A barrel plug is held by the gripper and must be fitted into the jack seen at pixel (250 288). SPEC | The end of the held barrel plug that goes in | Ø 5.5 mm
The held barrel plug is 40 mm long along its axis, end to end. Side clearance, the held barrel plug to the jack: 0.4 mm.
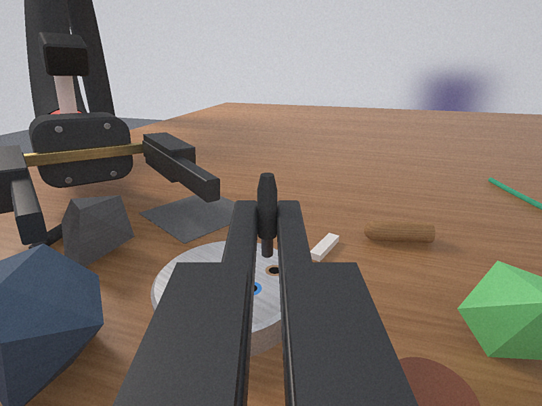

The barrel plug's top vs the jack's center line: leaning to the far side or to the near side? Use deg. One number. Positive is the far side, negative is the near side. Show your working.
Bottom at (267, 255)
30 mm back along its center line: (267, 196)
If it were straight, that would be at (267, 196)
The difference has a component of 0.0 px to the far side
At about 0.9 px/mm, that's 0.0 / 0.9 = 0.0 mm
Its top leans asin(0.0 / 30) = 0° that way
=> 0

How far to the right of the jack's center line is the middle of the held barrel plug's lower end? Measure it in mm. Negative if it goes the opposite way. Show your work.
Bottom at (267, 255), jack at (250, 288)
Gap along the axis ≈ 16.4 mm
Pushed straight in, it lands at (267, 284)
Its miss has a component of 16.5 px right
Scale that way ≈ 2.08 px/mm
Offset = 16.5 / 2.08 = 7.9 mm
=> 7.9

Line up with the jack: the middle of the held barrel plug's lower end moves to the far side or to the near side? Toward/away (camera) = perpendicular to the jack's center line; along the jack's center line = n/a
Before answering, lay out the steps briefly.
Bottom at (267, 255), jack at (250, 288)
Gap along the axis ≈ 16.4 mm
Pushed straight in, it lands at (267, 284)
Its miss has a component of 3.7 px to the far side
Scale that way ≈ 1.33 px/mm
Offset = 3.7 / 1.33 = 2.8 mm
=> Near side

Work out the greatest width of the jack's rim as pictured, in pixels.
13 px

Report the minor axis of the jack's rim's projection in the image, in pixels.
8 px

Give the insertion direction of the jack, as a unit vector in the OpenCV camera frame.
[0.00, 0.92, 0.39]

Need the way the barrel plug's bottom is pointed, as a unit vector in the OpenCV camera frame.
[0.00, 0.92, 0.39]
